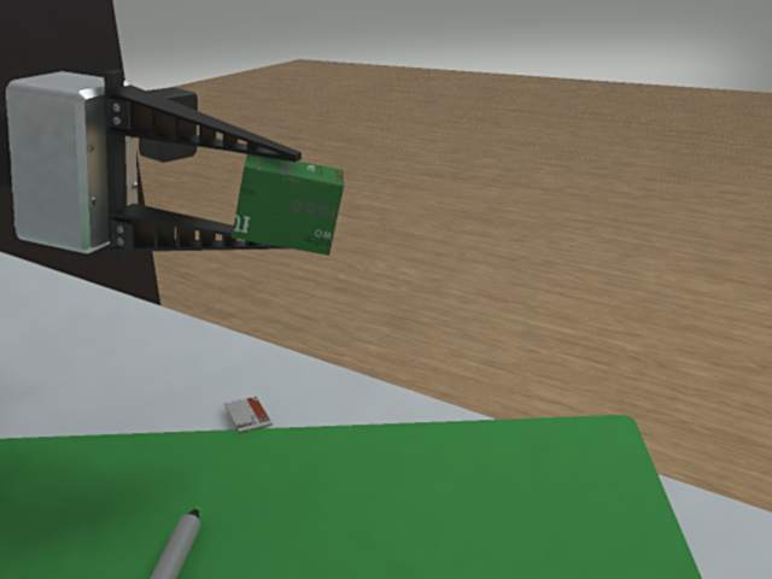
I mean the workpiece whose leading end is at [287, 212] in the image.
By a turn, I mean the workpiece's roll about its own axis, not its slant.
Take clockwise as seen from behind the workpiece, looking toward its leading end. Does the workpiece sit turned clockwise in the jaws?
no

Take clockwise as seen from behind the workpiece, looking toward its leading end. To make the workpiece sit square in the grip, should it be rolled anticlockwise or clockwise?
clockwise
